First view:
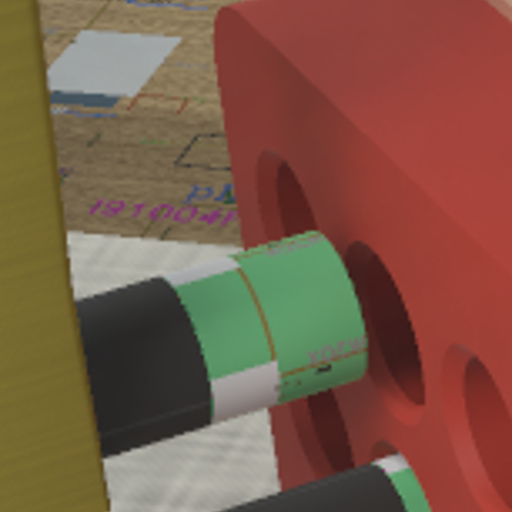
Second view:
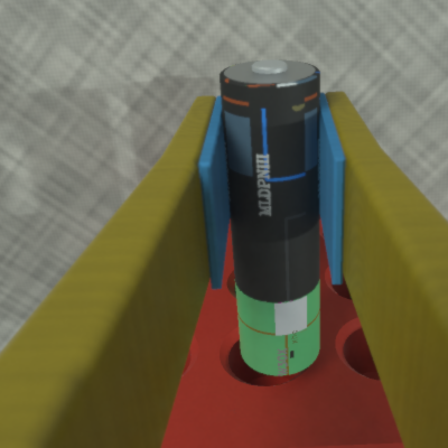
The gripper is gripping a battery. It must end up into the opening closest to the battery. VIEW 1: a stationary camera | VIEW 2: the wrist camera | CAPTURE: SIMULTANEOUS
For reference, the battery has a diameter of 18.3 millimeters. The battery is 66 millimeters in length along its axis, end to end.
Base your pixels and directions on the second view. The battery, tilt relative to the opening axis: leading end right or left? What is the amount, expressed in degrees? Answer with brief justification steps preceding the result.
Leading end at (280, 347)
50 mm back along its center line: (272, 147)
If it were straight, that would be at (272, 147)
The difference has a component of 0.0 px left
At about 5.19 px/mm, that's 0.0 / 5.19 = 0.0 mm
Its back end leans asin(0.0 / 50) = 0° that way
Final answer: 0 deg
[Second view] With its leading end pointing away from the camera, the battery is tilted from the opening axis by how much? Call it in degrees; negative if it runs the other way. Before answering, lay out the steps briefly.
If it were straight, the battery would be seen about 48° from end-on
It's seen about 48° from end-on
Its back end leans 48 - 48 = 0°
Final answer: 0
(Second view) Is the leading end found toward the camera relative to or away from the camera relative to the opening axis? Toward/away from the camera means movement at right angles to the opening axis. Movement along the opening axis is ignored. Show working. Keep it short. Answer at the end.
The second view: leading end at (280, 347), opening at (267, 349)
The first view: leading end at (337, 304), opening at (383, 334)
Let g be the gap along the axis, d the offset away from the second view's camera, and s the offset to the right in the second view
s ≈ 3.1 mm
In the second view it looks 0.4 mm out along the axis: 0.74 g + 0.68 d - 0.01 s = 0.4
In the first view it looks -4.9 mm across the axis (down is positive): 0.86 d - 0.51 s = -4.9
Solving: g = 4.1 mm, d = -3.9 mm
Final answer: Toward
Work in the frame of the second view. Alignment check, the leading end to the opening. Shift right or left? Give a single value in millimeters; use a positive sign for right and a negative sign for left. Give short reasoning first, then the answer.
Leading end at (280, 347), opening at (267, 349)
Gap along the axis ≈ 4.1 mm
Pushed straight in, it lands at (280, 360)
Its miss has a component of 13.0 px right
Scale that way ≈ 4.21 px/mm
Offset = 13.0 / 4.21 = 3.1 mm
Final answer: -3.1
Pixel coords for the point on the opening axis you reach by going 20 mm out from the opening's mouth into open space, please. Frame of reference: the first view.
(228, 382)
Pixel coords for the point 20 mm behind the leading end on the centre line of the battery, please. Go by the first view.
(181, 352)
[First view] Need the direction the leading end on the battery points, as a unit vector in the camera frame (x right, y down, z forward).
[0.87, -0.33, 0.35]
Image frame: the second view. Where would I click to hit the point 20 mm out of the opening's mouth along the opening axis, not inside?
(263, 281)
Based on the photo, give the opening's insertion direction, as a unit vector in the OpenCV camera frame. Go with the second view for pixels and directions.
[0.03, 0.90, 0.43]
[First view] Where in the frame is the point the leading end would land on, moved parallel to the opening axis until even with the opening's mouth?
(369, 295)
